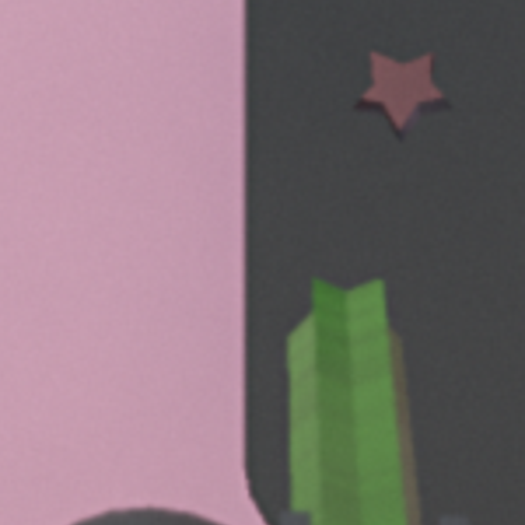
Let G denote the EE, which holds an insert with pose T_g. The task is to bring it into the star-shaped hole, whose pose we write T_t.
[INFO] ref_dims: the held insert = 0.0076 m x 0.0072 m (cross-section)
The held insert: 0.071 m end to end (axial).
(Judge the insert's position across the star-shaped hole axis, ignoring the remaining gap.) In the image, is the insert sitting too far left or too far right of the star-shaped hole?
Left
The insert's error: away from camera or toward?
Away from the camera.
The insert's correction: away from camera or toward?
Toward the camera.
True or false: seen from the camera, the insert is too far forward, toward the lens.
False
